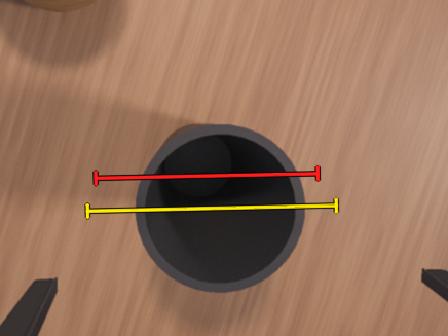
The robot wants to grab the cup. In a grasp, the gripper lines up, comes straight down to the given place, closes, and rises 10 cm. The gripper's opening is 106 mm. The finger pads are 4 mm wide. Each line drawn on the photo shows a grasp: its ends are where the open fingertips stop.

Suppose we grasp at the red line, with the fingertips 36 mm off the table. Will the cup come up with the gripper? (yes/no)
yes
